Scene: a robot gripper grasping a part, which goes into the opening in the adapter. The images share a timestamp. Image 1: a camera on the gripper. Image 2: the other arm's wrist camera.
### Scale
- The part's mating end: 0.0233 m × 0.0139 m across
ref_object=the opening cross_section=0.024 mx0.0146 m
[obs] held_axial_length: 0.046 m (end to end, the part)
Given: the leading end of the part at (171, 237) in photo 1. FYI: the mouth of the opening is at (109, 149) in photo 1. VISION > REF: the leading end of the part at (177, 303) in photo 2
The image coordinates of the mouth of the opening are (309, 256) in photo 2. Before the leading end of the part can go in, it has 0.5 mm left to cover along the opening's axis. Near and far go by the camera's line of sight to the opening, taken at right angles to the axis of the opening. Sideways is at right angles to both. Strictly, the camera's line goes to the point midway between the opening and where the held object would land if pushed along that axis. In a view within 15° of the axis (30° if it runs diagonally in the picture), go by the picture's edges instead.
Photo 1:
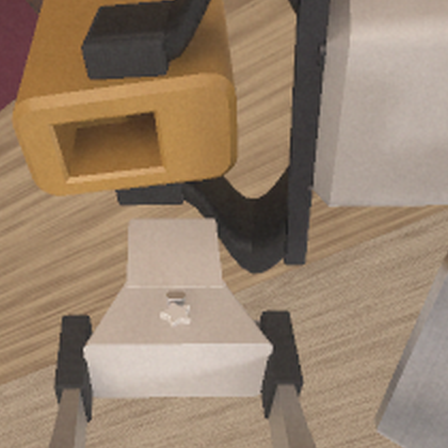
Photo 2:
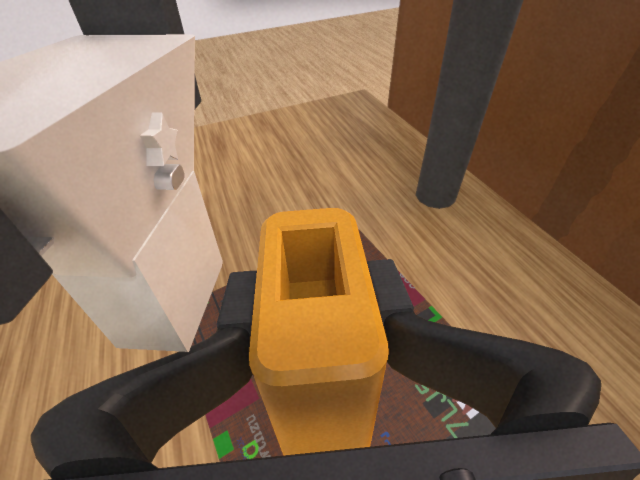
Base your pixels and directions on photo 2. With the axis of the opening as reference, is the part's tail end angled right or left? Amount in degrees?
Right, 1°
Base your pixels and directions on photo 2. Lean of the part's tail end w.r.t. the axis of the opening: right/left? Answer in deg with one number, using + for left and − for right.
-1
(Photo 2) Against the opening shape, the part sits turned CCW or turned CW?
CW
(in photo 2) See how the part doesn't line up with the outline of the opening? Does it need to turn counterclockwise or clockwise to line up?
counterclockwise
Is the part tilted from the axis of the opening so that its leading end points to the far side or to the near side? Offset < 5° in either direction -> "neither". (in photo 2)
neither
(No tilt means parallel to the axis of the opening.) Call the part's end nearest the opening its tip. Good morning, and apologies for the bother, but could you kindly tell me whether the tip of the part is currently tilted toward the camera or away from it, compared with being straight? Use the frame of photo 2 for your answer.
Away
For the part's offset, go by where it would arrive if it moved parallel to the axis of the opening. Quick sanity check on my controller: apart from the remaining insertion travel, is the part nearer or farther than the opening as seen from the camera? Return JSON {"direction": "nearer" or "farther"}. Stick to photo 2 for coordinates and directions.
{"direction": "nearer"}
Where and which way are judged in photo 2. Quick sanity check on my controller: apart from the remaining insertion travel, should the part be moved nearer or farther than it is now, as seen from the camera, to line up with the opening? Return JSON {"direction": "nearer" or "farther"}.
{"direction": "farther"}
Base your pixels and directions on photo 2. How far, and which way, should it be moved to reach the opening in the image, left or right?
31.6 mm right
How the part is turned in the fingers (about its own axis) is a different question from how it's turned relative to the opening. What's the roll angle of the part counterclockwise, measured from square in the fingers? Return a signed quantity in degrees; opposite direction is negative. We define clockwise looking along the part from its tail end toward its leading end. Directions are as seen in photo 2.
-1
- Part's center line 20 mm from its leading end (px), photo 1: (173, 289)
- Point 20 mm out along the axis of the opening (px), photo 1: (104, 203)
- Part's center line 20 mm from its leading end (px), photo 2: (141, 234)
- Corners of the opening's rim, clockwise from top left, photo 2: (281, 228), (333, 224), (345, 291), (279, 297)
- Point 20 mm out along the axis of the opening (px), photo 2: (303, 187)
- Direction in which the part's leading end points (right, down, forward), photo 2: [0.01, 0.73, 0.68]
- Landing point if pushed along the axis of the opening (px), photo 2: (178, 304)
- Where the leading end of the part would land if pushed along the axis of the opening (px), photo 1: (171, 236)
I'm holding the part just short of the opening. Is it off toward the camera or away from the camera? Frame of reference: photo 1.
It's off away from the camera.
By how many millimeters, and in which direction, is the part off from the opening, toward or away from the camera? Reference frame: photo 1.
26.8 mm away from the camera
